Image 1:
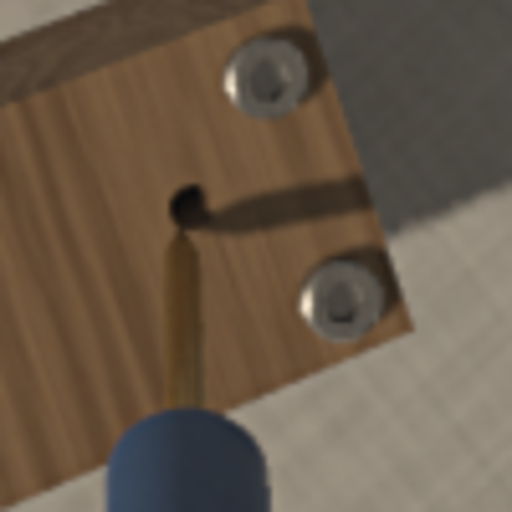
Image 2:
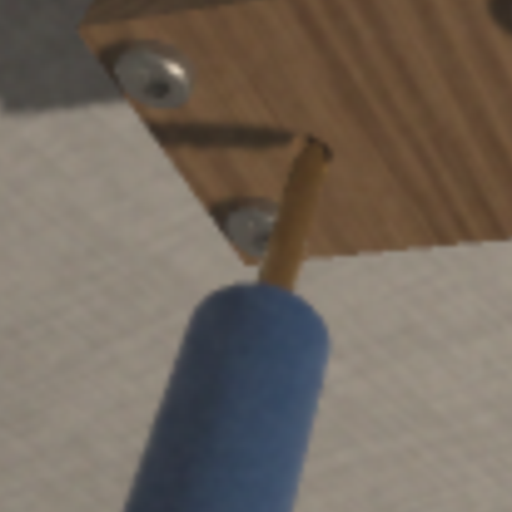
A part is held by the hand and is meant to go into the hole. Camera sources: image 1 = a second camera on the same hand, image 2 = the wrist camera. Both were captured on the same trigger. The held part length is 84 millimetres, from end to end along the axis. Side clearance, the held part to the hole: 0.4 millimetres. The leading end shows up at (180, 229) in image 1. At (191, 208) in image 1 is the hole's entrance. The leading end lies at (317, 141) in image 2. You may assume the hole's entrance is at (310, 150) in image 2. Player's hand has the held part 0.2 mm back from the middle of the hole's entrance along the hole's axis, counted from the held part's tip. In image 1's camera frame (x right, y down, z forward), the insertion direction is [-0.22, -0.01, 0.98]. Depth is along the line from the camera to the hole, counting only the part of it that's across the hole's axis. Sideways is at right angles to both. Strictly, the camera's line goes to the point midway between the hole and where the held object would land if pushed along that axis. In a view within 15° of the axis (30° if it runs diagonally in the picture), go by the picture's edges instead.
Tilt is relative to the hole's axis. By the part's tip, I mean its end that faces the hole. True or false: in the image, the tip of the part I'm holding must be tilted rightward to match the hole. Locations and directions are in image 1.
False

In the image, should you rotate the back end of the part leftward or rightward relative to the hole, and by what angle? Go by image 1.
Rightward, 12°

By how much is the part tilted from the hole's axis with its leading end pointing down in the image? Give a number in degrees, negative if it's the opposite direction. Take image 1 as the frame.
-16

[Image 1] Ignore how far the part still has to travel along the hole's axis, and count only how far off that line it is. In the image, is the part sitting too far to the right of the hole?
No

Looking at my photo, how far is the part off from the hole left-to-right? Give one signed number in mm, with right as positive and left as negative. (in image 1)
-1.0 mm
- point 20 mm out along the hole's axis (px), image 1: (257, 273)
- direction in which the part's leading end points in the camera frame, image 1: [0.00, -0.29, 0.96]
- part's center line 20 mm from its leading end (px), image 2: (282, 260)
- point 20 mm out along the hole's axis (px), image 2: (233, 318)
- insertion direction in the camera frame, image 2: [0.21, -0.73, 0.65]
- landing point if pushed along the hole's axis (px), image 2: (318, 139)
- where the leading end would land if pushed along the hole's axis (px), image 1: (179, 228)

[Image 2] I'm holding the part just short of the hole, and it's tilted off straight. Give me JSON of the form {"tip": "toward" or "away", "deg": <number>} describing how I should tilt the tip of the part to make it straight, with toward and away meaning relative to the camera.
{"tip": "toward", "deg": 20}

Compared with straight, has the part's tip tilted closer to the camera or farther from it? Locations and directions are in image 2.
Farther from the camera.
